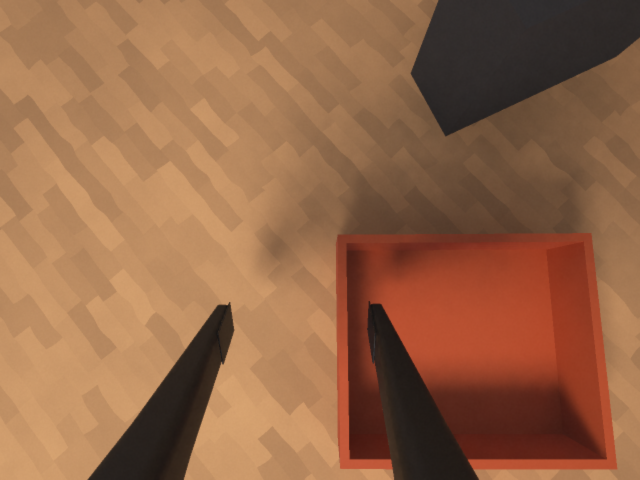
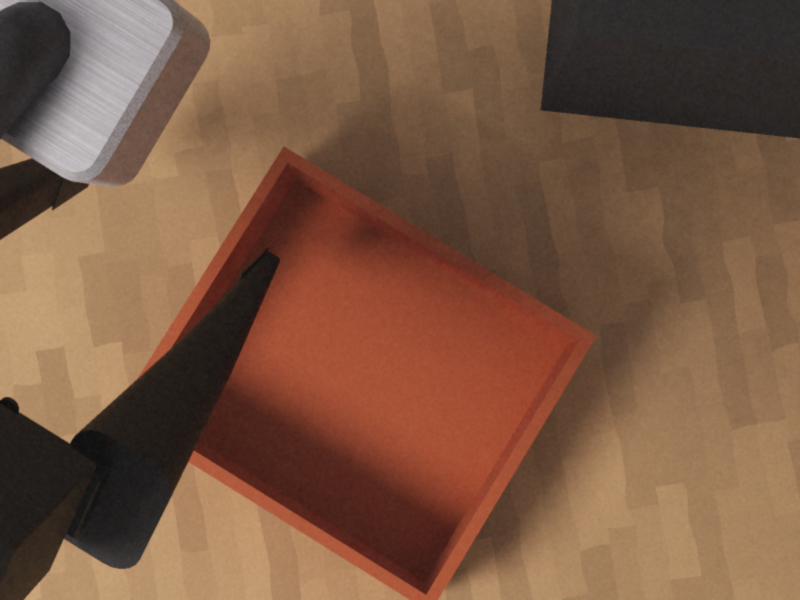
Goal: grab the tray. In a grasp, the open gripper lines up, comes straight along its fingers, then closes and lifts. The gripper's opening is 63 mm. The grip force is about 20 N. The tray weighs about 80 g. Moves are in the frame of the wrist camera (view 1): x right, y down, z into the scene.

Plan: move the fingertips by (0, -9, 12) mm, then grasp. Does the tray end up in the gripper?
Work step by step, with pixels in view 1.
Open fingertips: (237, 292) and (364, 291)
Their height above the table: 21 mm
Way in: clear.
The fingers overlap it by 21 mm from their tips.
Width at the pads: 4 mm
Once gripped, the pads press on it head-on.
Weight: about 80 g
Center of mass: (454, 340)
The pads can hold that.
Answer: Yes.
